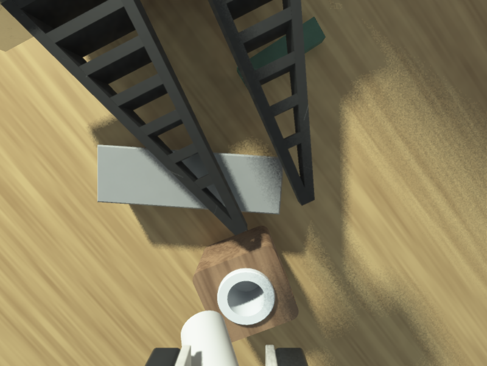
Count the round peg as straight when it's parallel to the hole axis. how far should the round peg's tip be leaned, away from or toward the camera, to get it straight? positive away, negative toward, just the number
+7°
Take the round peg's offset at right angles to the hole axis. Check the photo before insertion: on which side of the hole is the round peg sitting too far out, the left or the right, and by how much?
The left, 14.3 mm
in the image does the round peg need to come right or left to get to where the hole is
right
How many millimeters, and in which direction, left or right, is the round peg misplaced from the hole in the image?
14.3 mm, left
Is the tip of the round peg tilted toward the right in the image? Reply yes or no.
no
